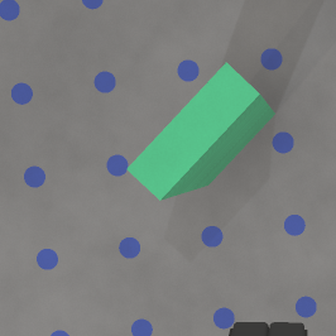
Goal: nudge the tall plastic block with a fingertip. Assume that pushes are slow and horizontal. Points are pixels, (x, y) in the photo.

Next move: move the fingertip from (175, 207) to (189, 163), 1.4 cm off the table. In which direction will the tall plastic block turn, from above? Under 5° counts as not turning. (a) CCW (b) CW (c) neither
b
